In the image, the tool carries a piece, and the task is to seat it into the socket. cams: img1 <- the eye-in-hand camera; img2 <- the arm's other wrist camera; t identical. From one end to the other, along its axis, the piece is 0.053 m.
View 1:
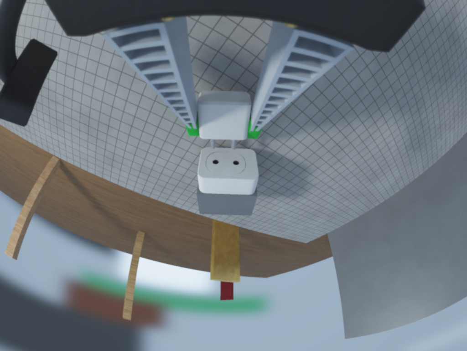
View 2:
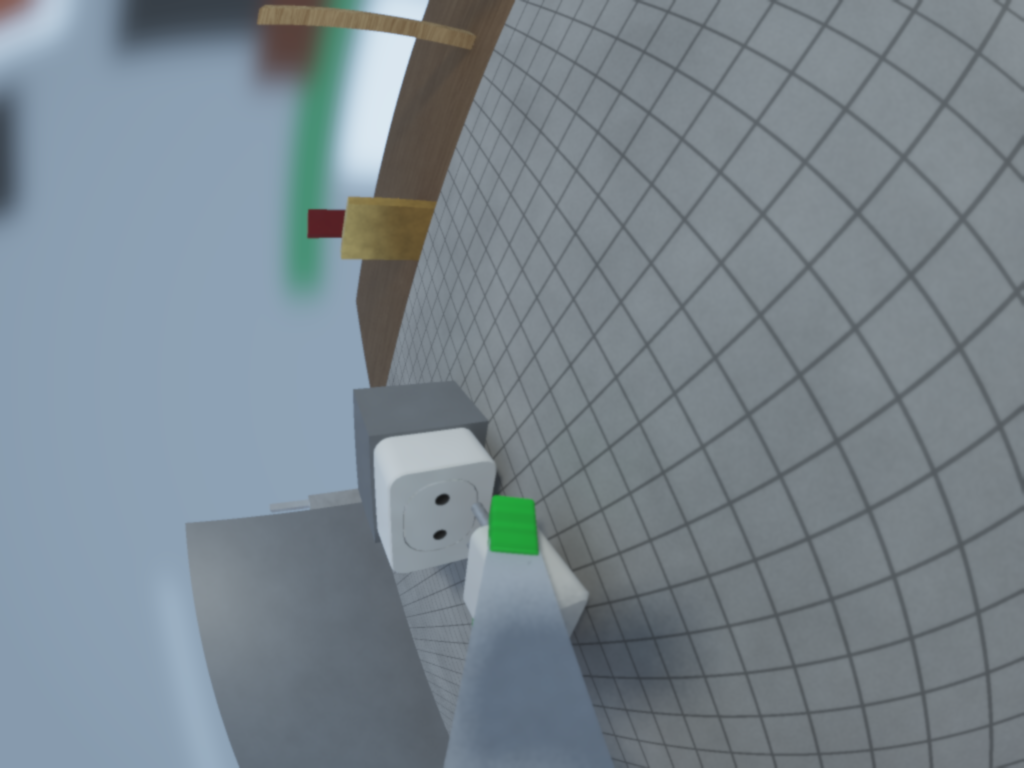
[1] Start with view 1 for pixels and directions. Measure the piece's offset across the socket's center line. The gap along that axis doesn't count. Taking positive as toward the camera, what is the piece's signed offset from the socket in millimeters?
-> -8.8 mm
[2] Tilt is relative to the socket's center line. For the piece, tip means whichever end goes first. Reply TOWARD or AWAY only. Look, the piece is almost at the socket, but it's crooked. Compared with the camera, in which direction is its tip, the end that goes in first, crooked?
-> AWAY
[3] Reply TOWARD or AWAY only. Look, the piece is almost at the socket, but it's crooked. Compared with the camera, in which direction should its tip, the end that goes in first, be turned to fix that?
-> TOWARD
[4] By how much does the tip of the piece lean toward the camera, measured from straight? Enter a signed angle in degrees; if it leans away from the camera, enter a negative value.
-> -1.9°
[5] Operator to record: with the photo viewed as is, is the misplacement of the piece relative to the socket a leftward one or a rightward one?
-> Leftward
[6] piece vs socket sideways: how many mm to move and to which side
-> 3.2 mm, right
